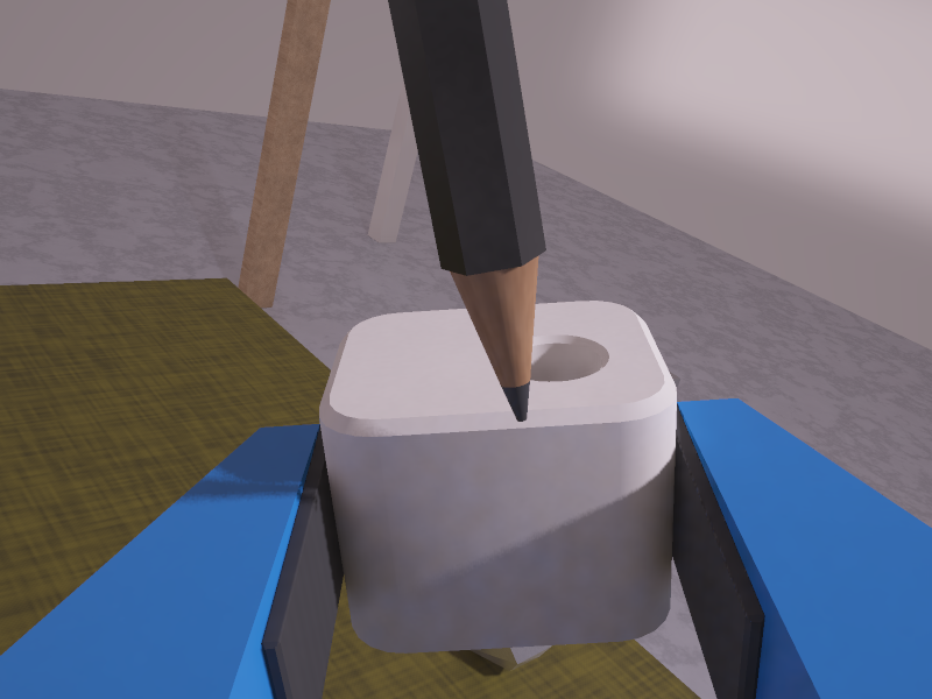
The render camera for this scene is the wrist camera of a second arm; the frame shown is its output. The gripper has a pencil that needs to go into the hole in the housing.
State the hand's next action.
Swing the pencil's tail end 7° right and 5° to the near side, pivoting on its leading end. Shift the pencil 0.003 m right and 0.014 m to the far side. Then slide it straight in.
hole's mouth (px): (553,356)
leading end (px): (521,419)
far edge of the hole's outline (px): (552,337)
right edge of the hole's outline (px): (602,355)
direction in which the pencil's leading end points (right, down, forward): [0.18, 0.93, 0.32]
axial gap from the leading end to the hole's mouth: 0.001 m
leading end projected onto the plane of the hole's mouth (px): (522,430)
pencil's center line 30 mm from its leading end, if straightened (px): (502,38)
